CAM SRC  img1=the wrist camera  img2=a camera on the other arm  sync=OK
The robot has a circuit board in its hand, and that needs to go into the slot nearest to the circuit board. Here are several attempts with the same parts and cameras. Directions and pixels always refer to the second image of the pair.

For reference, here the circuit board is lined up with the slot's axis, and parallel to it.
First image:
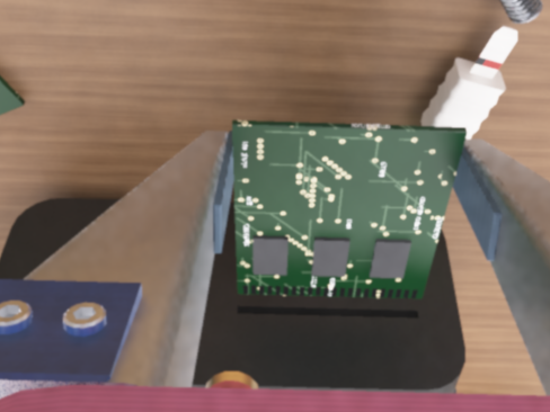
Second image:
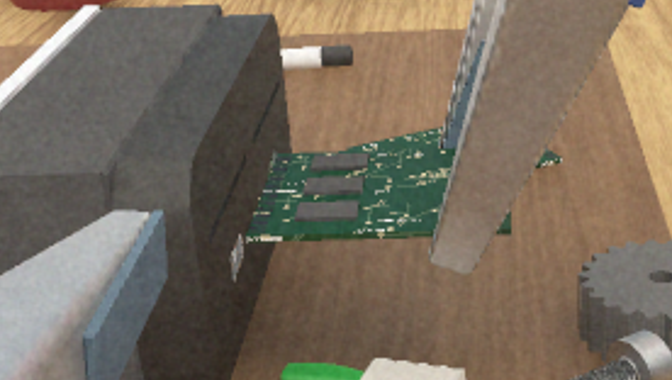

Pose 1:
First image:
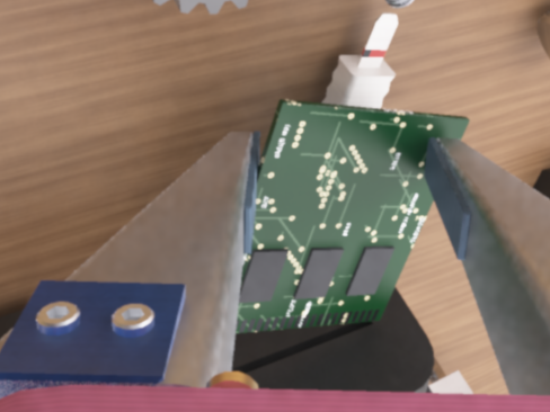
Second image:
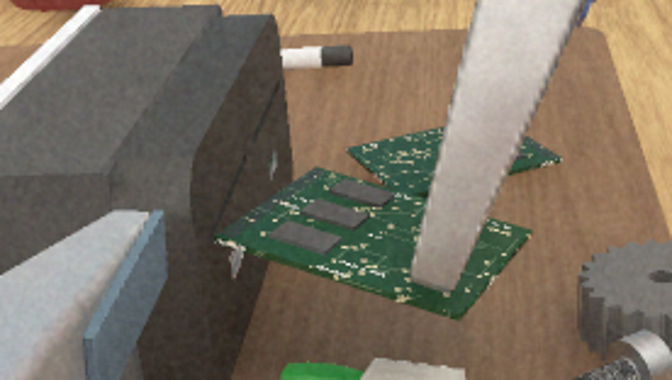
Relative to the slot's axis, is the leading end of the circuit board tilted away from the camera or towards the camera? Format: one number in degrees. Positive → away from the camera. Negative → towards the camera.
16

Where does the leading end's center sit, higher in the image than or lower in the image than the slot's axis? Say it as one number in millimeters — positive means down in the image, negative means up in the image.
1.6

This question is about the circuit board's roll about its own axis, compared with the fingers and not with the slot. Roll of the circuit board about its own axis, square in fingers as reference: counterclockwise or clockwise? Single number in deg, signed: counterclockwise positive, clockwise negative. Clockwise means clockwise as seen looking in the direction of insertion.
25

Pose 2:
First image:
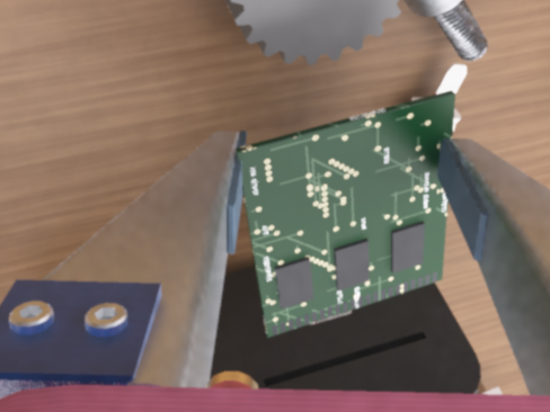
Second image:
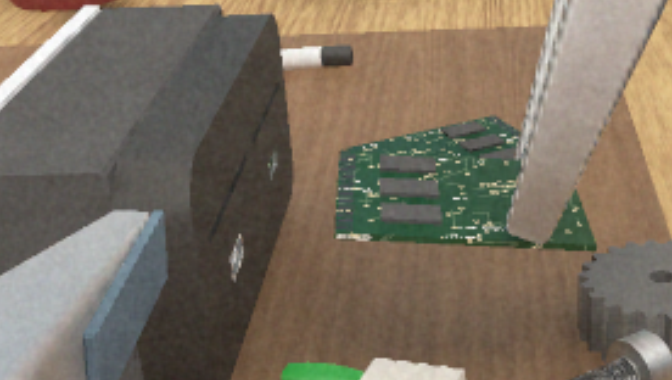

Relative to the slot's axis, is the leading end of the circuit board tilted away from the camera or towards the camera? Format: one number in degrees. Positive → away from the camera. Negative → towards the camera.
-7

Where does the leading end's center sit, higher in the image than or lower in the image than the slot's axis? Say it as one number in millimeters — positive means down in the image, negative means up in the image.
-0.3

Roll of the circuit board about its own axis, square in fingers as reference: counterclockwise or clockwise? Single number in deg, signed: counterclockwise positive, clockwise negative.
19

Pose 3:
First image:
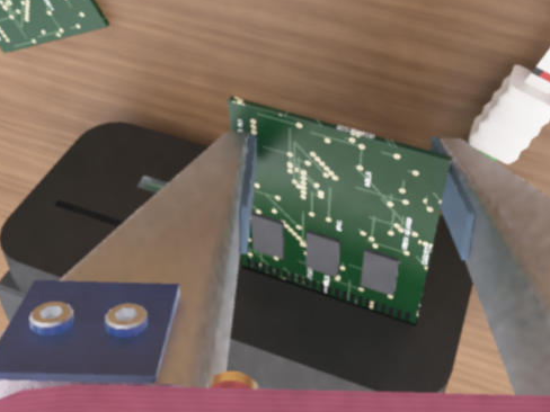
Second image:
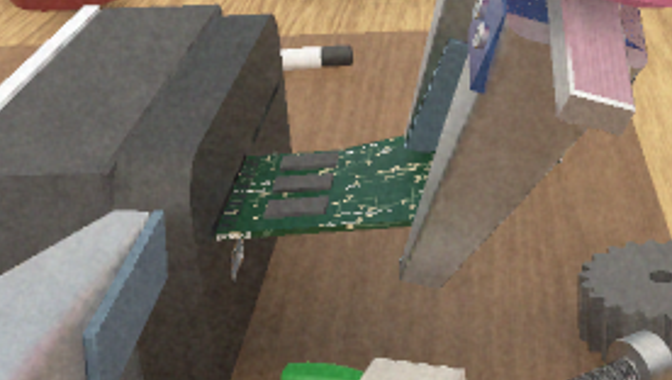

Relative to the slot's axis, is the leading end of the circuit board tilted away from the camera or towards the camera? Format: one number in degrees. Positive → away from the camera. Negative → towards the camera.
-1

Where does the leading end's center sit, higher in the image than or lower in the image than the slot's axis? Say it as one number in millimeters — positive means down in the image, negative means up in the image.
-0.1

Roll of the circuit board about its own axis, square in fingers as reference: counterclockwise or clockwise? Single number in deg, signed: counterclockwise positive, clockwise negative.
-22
